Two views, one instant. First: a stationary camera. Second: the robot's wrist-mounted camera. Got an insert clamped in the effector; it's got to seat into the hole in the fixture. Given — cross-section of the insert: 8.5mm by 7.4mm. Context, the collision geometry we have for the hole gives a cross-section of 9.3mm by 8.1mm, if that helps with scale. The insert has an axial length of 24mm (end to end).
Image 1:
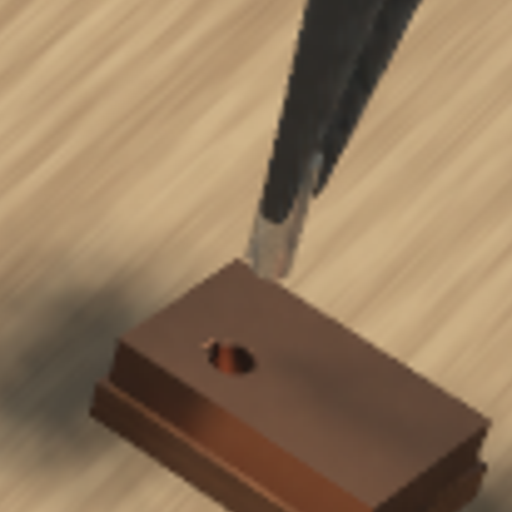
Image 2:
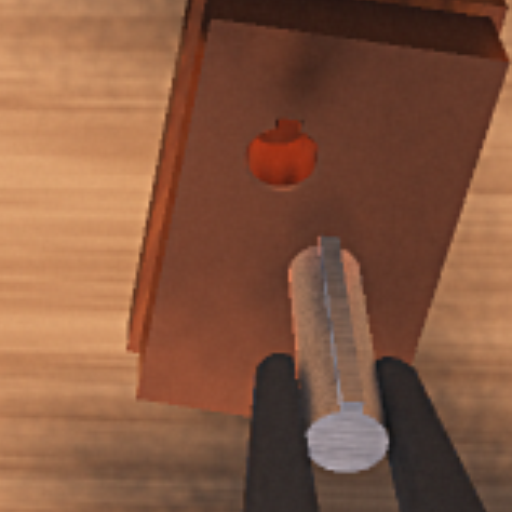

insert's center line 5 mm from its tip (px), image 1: [276, 244]
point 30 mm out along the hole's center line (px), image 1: [268, 226]
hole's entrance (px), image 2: [282, 160]
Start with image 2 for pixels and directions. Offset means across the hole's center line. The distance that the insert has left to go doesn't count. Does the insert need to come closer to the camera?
Yes.
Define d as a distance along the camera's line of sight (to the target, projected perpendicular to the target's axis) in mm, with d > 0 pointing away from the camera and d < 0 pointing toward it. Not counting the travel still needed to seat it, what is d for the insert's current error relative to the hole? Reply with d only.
1.5
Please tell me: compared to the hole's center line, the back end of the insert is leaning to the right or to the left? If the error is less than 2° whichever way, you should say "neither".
neither
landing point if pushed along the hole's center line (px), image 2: [310, 168]
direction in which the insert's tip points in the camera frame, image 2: [0.09, -0.48, 0.87]
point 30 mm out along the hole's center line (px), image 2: [299, 330]
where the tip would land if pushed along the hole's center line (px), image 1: [247, 351]
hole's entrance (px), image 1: [232, 358]
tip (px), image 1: [270, 266]
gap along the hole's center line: 19.7 mm
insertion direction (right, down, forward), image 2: [0.09, -0.48, 0.87]
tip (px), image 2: [324, 273]
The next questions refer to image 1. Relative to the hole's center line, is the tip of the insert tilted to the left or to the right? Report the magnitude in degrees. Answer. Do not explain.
0°
